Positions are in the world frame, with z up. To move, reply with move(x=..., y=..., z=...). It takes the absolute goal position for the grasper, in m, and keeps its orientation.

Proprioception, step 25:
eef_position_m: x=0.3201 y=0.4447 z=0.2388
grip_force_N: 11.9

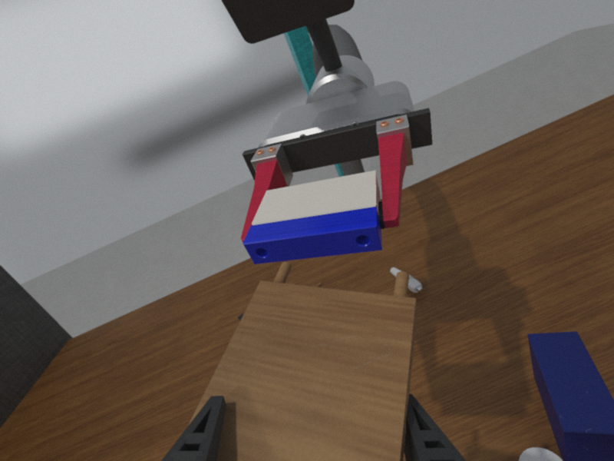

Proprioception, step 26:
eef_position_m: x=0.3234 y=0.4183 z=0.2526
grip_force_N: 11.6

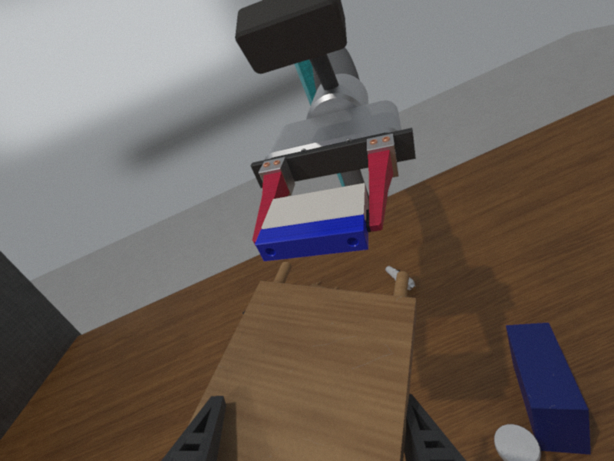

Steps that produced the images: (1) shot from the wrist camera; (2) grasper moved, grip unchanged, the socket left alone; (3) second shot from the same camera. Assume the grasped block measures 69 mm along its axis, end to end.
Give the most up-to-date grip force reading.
11.6 N
